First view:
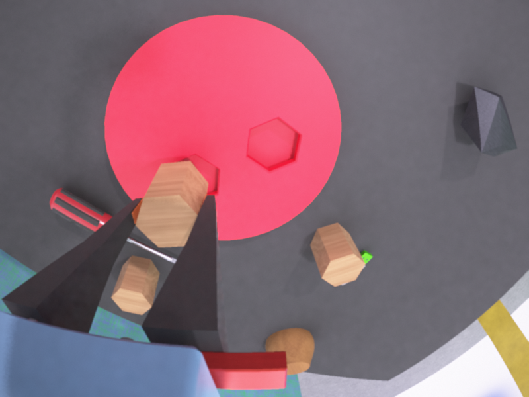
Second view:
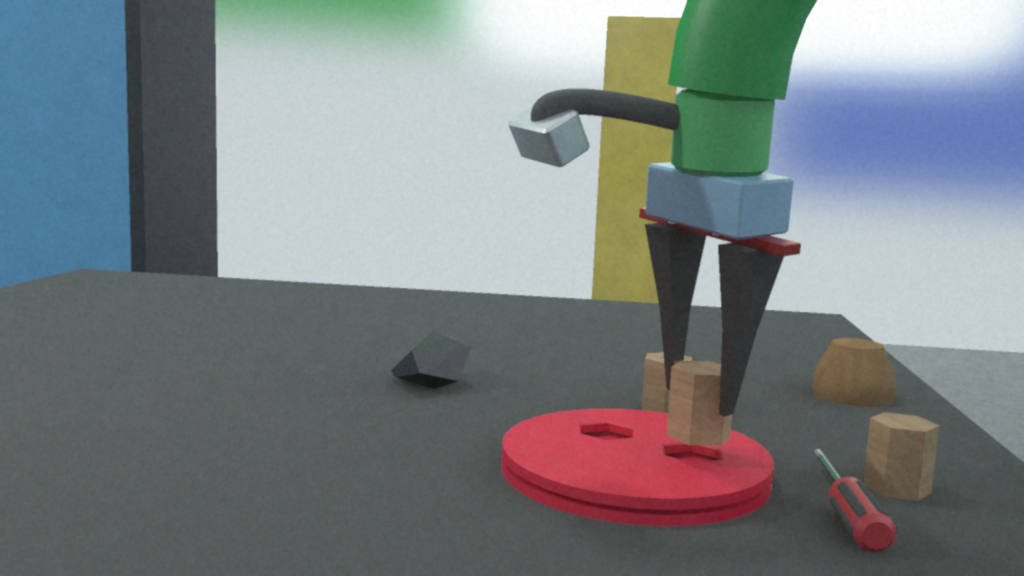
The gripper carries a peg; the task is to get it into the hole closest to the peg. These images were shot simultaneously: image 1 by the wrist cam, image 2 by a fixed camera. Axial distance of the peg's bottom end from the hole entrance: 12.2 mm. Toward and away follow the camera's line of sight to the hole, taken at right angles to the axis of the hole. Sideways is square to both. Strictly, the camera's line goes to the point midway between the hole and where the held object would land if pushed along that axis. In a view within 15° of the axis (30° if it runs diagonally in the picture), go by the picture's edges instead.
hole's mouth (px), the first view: (194,180)
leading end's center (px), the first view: (179,185)
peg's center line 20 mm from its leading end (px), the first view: (174,201)
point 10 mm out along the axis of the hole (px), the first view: (192,187)
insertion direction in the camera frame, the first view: [-0.10, -0.51, 0.85]
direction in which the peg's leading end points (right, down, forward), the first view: [-0.10, -0.52, 0.85]
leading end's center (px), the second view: (698,436)
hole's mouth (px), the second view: (692,451)
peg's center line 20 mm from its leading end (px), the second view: (701,403)
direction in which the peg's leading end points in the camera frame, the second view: [-0.05, 0.99, 0.16]
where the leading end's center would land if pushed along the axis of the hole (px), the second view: (696,456)
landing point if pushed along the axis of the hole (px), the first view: (182,176)
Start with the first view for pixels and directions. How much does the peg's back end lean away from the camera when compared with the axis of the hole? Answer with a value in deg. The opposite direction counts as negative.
0
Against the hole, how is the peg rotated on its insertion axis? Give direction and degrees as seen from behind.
Clockwise 20°
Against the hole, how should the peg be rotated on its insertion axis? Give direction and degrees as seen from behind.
Anticlockwise 20°
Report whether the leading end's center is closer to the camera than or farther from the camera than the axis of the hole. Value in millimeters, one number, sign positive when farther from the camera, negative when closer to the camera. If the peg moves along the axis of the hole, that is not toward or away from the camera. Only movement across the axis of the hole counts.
-0.2
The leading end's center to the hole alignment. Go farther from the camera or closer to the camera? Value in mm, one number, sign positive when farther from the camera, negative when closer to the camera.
0.2
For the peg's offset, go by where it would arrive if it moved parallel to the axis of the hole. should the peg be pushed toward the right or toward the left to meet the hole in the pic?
toward the right
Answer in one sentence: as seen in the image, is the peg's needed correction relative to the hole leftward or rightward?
Its needed correction is rightward.
